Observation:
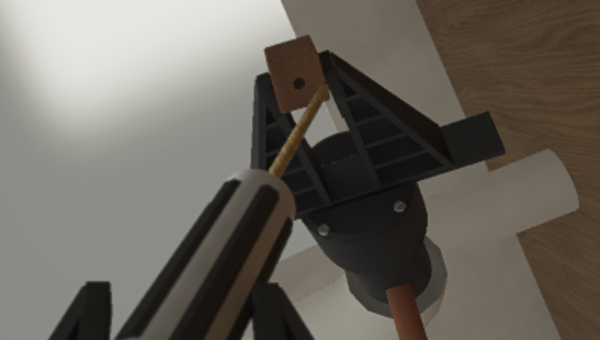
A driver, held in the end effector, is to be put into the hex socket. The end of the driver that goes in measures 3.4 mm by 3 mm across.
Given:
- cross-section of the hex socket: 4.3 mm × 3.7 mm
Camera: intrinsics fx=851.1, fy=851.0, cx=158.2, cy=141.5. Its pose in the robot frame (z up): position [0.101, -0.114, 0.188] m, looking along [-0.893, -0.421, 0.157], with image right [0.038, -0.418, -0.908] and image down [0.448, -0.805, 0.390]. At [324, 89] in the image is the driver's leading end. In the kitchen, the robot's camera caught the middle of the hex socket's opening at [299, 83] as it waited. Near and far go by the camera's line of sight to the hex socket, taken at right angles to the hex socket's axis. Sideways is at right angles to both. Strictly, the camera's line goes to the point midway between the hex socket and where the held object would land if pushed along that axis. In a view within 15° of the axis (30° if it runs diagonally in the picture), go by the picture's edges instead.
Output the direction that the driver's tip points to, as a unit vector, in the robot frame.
[-0.92, -0.21, -0.33]

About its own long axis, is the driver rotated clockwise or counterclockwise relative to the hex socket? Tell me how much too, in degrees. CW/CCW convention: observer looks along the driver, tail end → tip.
Unclear from this view: somewhere between 11° clockwise and 25° counterclockwise. I'd look again from closer, or from another side.

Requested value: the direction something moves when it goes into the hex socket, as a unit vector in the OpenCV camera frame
[0.05, -0.36, 0.93]

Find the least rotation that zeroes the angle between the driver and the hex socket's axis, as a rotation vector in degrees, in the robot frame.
[-2, 17, -5]

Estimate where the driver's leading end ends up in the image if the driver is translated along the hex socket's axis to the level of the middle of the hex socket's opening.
[320, 79]

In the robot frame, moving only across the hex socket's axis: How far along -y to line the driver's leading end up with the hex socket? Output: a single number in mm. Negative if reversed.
-1.4

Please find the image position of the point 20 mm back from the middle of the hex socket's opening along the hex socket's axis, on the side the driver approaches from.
[305, 102]

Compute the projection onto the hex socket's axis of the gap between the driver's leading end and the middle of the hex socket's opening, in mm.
10.7 mm

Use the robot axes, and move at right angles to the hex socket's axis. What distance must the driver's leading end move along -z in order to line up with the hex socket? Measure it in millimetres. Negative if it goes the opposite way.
-6.7

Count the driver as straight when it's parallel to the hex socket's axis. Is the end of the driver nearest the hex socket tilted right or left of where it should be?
right

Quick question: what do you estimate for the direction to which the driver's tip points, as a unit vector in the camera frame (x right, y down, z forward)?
[0.35, -0.37, 0.86]

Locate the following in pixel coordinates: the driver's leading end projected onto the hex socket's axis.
[302, 93]

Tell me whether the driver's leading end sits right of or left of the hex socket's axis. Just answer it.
right

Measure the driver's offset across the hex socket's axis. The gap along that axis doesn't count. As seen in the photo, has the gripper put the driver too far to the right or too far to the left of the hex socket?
It has put it too far to the right.
